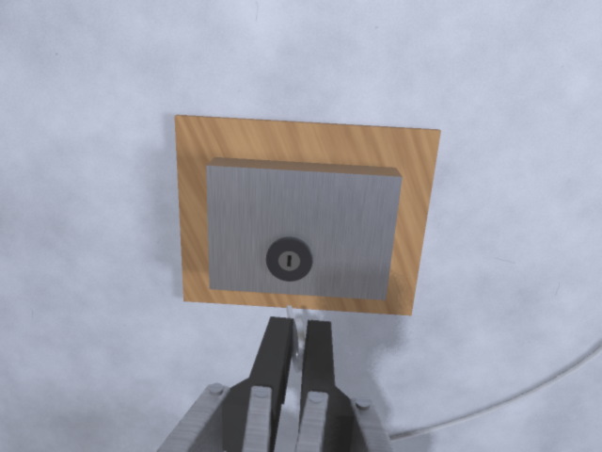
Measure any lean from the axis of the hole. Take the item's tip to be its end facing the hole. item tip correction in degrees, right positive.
12

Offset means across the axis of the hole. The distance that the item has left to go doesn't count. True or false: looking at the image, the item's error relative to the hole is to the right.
True

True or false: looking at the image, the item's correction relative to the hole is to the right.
False

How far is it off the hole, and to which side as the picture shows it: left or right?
2.7 mm to the right
